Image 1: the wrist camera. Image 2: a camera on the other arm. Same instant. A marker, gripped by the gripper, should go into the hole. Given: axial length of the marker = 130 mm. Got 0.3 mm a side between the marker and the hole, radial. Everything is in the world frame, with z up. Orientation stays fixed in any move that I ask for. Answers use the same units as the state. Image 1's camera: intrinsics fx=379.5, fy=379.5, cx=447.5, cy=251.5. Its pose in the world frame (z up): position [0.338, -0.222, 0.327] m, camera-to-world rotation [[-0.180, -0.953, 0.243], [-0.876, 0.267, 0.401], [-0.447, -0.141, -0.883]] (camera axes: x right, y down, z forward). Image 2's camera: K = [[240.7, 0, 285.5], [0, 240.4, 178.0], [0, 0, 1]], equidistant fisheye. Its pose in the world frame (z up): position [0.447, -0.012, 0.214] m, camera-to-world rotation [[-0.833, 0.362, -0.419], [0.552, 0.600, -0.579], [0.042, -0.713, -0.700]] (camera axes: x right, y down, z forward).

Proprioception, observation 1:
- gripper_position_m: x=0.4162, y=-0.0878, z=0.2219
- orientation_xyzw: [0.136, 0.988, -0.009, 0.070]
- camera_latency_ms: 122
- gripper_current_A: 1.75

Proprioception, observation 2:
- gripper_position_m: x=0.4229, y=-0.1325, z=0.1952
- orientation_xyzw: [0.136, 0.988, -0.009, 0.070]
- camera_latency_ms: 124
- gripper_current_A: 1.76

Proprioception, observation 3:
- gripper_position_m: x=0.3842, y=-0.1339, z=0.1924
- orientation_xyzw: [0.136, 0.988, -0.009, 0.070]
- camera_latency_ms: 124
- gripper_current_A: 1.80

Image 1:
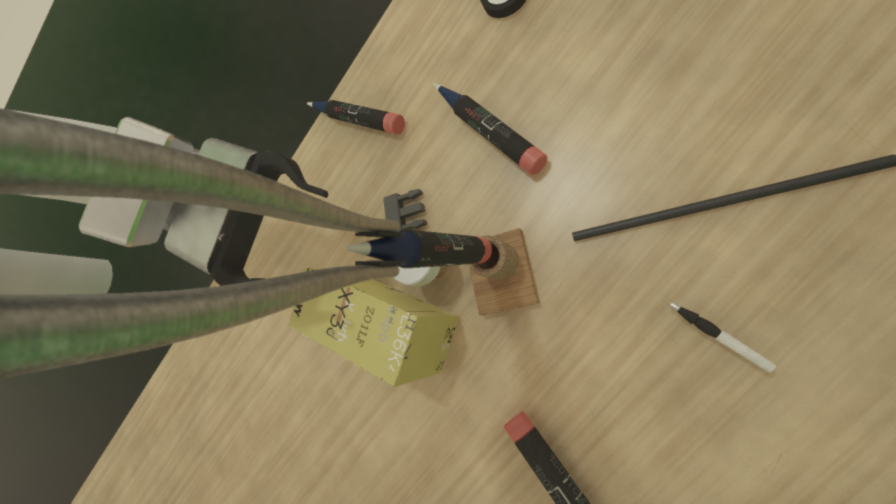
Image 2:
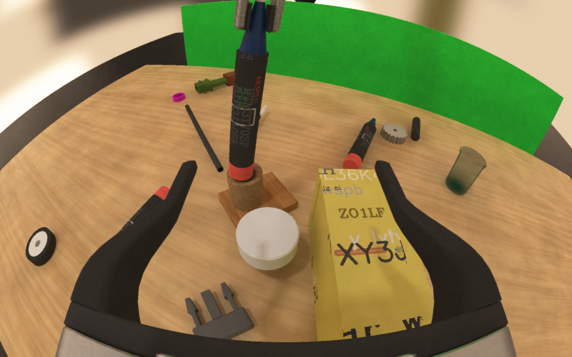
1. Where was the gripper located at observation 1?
x=0.4162, y=-0.0878, z=0.2219

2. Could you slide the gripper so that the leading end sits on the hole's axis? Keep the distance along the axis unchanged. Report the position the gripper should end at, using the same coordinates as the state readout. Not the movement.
x=0.3799, y=-0.1363, z=0.1924
